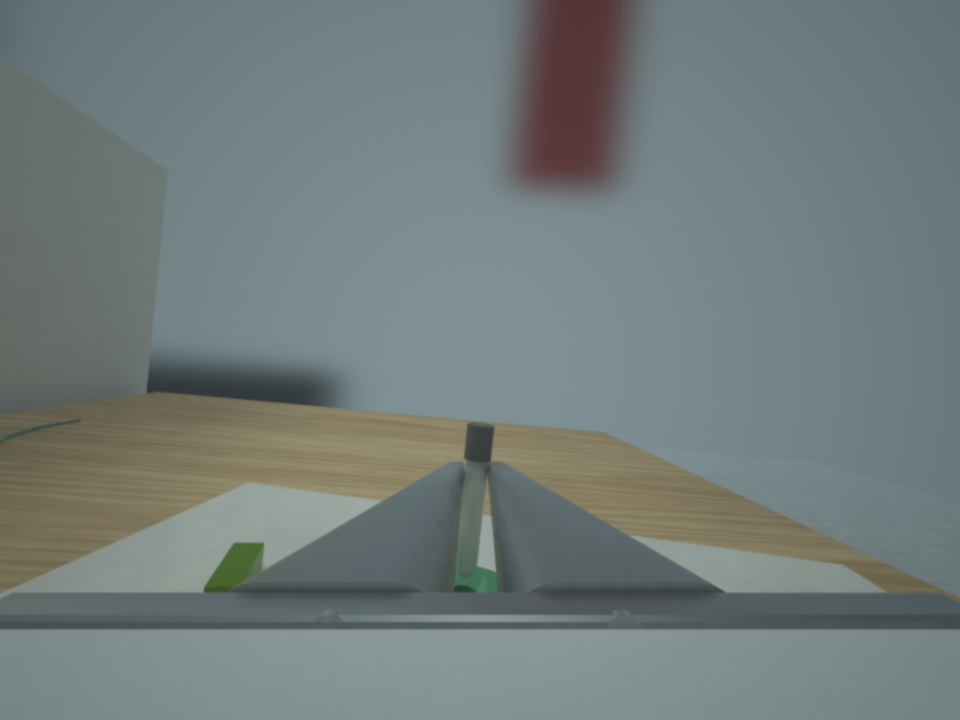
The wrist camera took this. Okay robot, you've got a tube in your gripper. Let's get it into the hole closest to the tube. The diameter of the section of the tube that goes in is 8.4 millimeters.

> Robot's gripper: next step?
It's lined up and straight, so slide it straight in.

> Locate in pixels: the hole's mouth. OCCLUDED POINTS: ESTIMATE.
[462, 593]

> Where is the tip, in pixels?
[464, 576]

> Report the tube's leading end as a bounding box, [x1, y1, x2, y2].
[459, 573, 469, 579]

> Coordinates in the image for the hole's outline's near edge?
[461, 601]

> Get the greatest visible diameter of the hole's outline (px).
31 px

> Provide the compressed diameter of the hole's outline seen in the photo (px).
16 px

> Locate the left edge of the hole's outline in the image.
[447, 591]

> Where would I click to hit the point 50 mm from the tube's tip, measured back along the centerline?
[479, 440]

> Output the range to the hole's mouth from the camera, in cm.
18.2 cm

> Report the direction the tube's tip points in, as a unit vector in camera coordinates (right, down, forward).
[-0.11, 0.99, 0.01]

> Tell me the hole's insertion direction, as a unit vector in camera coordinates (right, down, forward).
[-0.10, 0.99, 0.01]

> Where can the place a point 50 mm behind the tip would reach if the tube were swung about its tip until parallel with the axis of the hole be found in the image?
[478, 440]

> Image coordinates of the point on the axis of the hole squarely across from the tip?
[464, 576]

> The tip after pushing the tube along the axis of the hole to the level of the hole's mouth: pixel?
[463, 592]
